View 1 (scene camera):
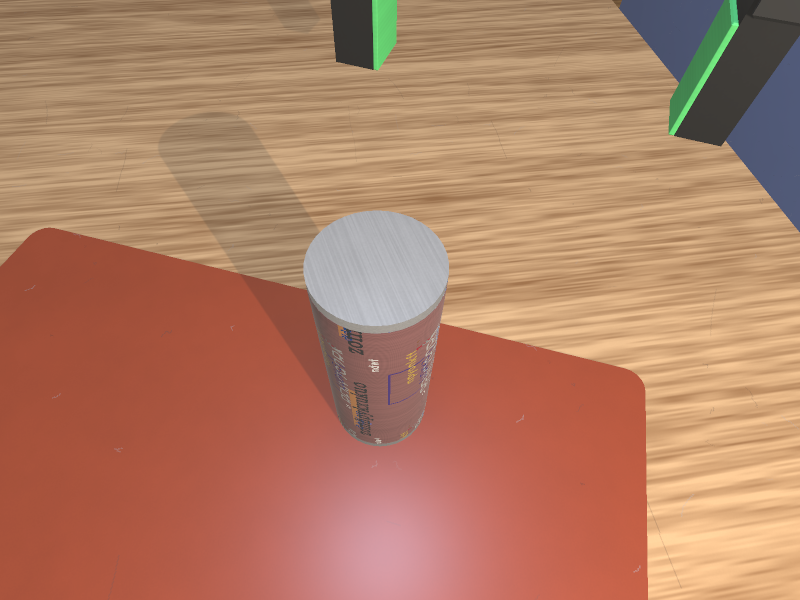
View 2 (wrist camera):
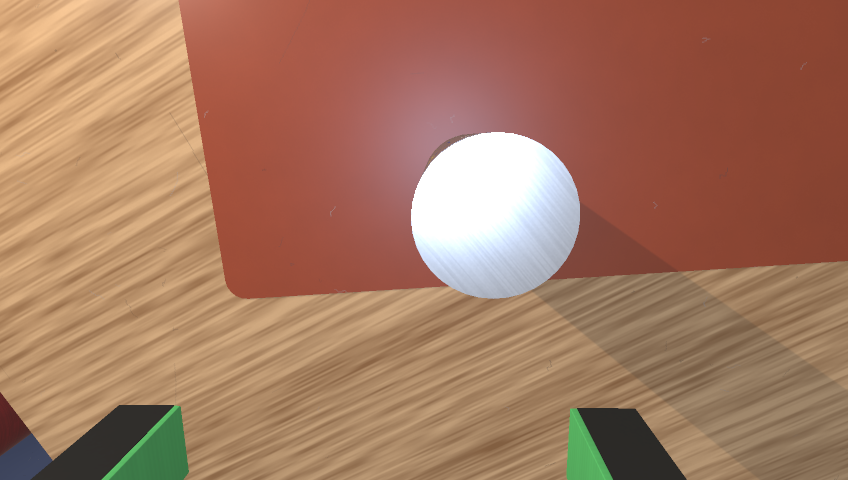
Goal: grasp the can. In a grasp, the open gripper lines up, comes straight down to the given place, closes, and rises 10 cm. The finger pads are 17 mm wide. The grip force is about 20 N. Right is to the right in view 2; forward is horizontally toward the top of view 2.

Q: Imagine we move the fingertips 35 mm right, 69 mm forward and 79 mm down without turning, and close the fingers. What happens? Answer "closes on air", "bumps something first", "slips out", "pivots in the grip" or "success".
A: slips out

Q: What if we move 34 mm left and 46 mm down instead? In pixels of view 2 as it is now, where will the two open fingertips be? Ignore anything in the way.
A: (154, 350) and (422, 351)

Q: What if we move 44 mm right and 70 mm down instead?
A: (397, 326) and (638, 326)

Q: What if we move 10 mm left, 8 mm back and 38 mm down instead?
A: (217, 386) and (500, 388)

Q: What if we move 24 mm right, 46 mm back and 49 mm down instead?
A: (339, 469) and (592, 472)

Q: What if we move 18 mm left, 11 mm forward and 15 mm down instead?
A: (140, 366) and (482, 367)

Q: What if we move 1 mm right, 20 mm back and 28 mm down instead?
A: (243, 439) and (540, 442)

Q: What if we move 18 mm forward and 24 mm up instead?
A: (106, 428) and (610, 432)
